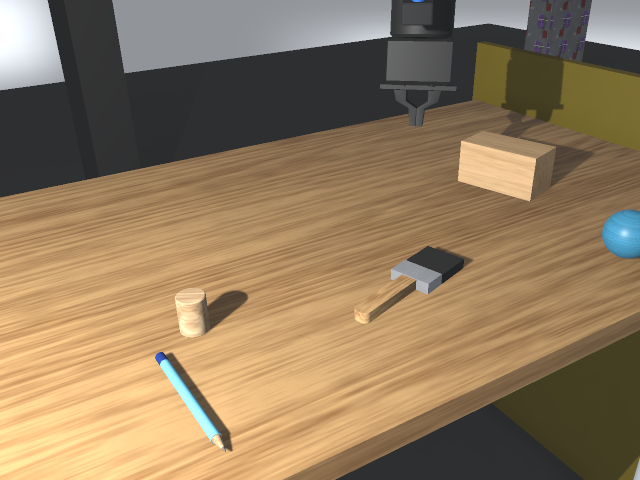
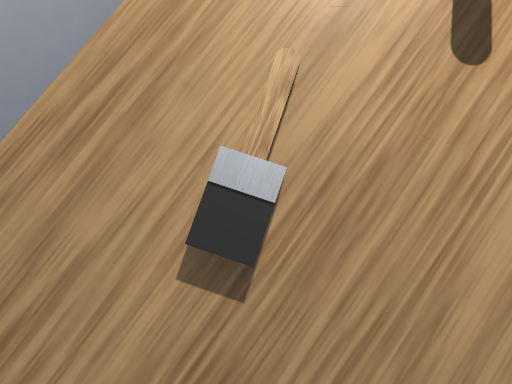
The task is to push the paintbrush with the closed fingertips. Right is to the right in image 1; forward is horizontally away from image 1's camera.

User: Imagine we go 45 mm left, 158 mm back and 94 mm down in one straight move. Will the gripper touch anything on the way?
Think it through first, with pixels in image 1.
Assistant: Path of the gripper's tip: (415, 125) to (390, 254)
Height above the table: 120 mm to 26 mm
Nothing is in the way.
Answer: No
